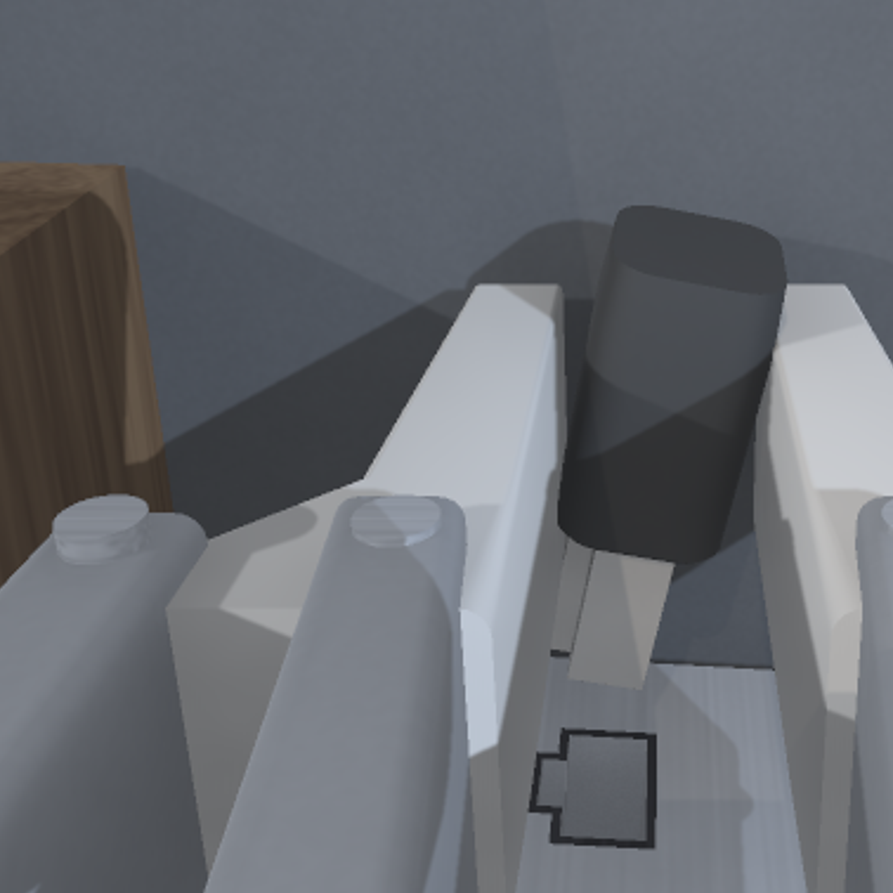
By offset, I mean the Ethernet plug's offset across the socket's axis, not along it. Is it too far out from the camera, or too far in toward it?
Too far out from the camera, 8 mm.
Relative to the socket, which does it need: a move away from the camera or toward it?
toward
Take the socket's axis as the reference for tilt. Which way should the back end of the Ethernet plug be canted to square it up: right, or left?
It should be canted left.
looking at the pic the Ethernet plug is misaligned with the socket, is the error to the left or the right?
to the left
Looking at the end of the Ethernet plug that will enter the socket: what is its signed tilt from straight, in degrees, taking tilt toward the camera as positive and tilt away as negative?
-5°
